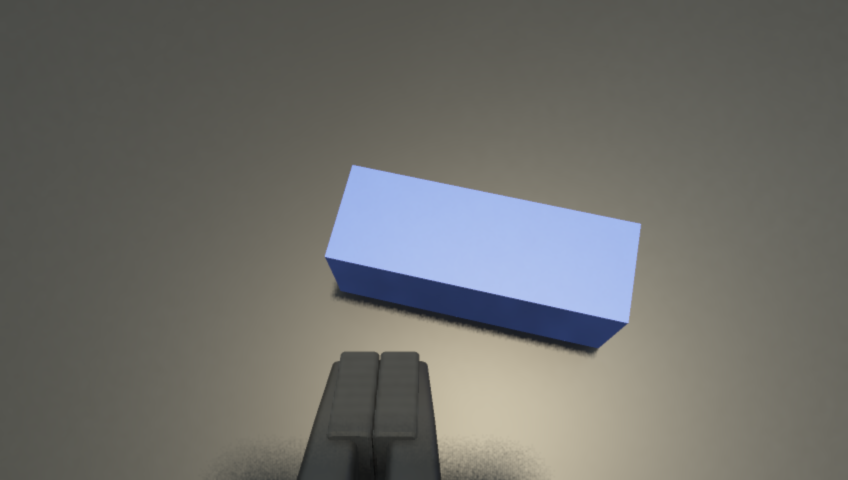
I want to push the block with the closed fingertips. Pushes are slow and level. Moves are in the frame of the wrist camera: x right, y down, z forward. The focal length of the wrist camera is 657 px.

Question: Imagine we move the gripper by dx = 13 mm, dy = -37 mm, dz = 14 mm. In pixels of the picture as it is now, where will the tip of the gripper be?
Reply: (446, 191)

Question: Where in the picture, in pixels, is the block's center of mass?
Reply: (479, 259)

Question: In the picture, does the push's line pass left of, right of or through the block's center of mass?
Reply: Left of it

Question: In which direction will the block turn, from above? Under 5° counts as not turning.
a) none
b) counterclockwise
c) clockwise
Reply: c
